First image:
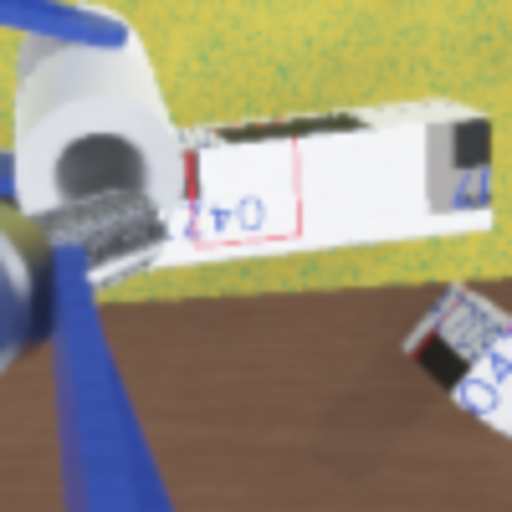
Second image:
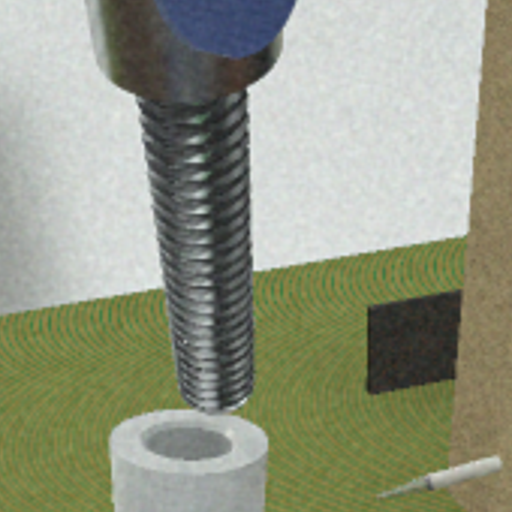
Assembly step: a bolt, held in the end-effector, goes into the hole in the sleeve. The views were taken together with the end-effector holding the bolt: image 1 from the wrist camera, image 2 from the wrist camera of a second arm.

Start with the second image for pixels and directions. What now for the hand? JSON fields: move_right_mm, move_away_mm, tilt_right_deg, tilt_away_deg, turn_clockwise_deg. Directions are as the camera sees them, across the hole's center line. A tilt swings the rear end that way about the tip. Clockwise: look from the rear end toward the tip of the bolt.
{"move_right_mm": -4.1, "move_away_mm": -5.0, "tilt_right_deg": 5, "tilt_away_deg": 27, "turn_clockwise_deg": 0}
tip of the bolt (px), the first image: [129, 229]
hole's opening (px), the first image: [100, 179]
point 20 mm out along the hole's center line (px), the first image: [109, 229]
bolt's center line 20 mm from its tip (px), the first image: [74, 250]
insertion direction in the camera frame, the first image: [-0.03, -0.41, 0.91]
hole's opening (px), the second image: [189, 439]
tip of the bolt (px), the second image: [217, 386]
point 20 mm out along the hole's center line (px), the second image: [189, 297]
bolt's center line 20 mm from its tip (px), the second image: [207, 272]
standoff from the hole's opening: 6.4 mm
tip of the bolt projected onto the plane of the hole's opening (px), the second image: [216, 426]
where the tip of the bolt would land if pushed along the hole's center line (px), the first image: [125, 214]

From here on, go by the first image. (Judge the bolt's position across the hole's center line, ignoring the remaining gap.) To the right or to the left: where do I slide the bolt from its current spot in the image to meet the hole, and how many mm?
To the left, 2.6 mm

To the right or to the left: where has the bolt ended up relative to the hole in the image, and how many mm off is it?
To the right, 2.6 mm
